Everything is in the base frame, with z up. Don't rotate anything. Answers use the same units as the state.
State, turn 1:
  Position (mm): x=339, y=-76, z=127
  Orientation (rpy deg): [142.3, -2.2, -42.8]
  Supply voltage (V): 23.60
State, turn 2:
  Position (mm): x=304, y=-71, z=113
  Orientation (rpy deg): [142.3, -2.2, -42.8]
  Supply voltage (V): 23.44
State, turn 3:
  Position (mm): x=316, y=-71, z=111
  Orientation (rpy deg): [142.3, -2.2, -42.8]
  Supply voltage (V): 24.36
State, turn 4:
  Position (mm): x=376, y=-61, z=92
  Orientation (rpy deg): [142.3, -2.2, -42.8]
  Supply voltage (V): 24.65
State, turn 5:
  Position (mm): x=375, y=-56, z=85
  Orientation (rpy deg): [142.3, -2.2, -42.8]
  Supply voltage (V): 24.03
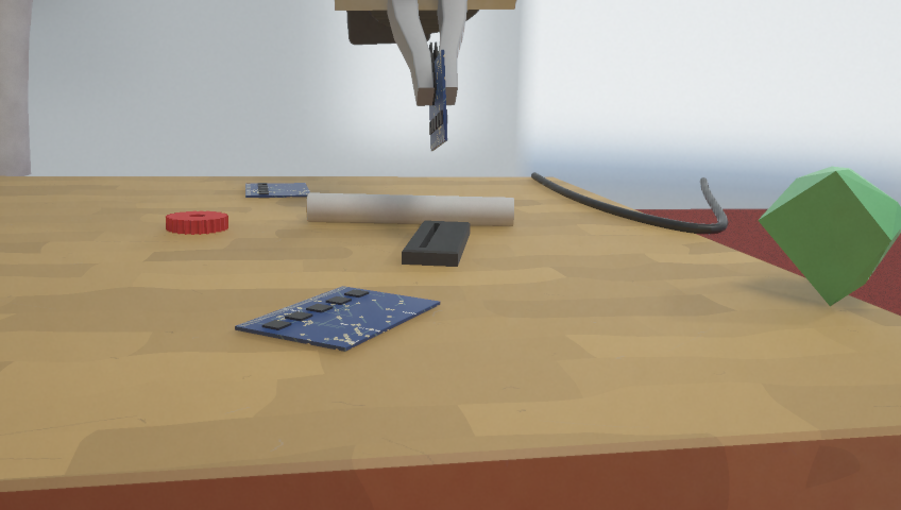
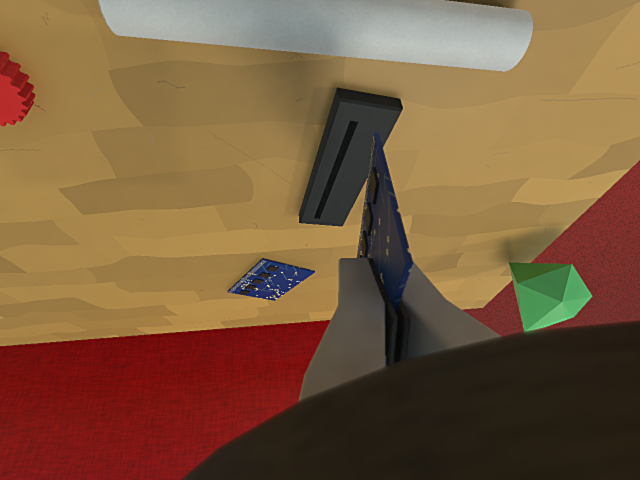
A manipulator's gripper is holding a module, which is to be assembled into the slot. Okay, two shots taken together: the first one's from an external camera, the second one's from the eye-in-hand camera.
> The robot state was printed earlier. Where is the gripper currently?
x=375, y=-56, z=85
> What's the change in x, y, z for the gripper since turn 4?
x=-1, y=5, z=-7
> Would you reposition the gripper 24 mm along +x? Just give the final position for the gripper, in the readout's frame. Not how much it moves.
x=399, y=-56, z=85
